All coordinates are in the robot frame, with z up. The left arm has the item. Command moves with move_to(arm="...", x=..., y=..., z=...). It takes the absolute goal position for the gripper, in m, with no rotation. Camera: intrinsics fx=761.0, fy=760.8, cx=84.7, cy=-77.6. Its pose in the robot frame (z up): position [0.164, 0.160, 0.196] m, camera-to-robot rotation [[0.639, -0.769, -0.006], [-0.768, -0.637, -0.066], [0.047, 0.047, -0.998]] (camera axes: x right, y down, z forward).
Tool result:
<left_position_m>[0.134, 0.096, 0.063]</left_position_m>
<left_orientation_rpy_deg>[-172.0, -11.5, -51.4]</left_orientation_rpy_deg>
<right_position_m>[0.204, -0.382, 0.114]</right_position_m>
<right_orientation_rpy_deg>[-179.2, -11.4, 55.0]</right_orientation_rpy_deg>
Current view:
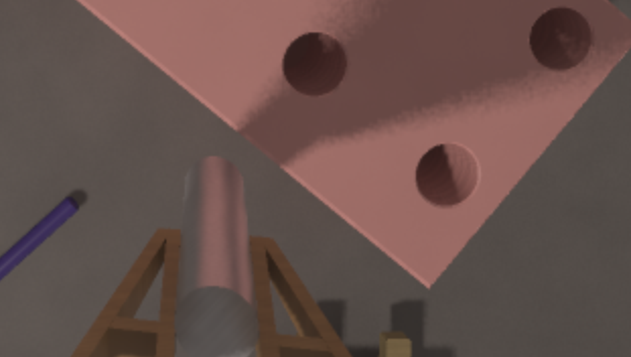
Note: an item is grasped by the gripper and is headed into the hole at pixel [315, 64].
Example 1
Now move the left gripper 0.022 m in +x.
move_to(arm="left", x=0.156, y=0.096, z=0.063)
